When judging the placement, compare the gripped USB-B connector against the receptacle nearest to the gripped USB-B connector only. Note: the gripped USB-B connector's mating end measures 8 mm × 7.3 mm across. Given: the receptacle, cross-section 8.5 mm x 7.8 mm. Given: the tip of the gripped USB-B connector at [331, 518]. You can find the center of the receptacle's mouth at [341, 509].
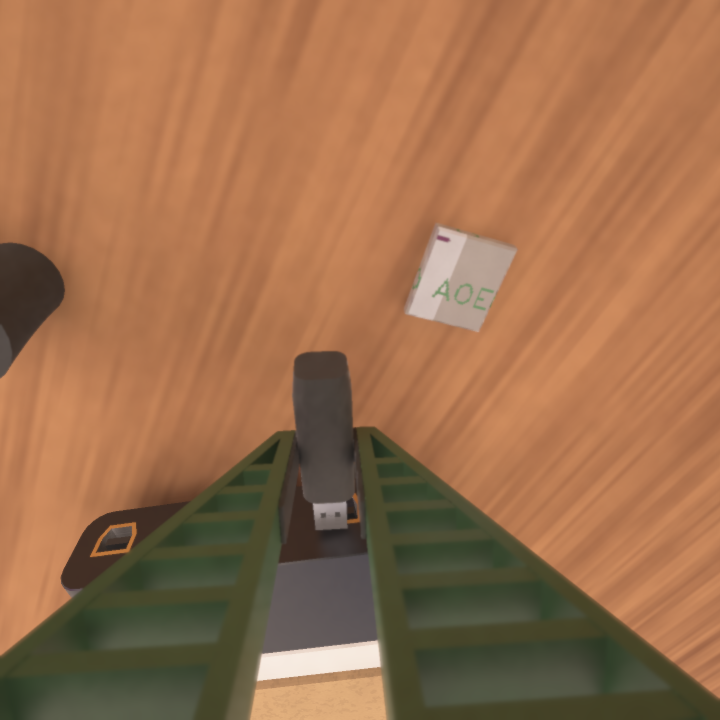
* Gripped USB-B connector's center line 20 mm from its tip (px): [327, 462]
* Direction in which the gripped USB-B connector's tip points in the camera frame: [0.02, 0.83, 0.55]
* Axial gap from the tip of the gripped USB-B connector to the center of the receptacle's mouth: 0.0017 m
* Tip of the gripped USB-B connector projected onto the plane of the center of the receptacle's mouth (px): [332, 522]
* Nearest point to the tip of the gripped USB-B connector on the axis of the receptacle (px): [340, 504]
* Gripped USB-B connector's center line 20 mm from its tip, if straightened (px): [316, 462]
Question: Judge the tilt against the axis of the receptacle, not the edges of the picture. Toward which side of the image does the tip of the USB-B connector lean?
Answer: Left
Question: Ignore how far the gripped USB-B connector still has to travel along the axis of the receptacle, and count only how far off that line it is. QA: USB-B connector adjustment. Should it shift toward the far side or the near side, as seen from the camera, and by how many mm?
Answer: Far side, 3.5 mm
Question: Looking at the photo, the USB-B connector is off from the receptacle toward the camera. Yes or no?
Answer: Yes
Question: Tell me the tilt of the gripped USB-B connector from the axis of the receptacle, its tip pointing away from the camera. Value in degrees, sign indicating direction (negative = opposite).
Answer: 3
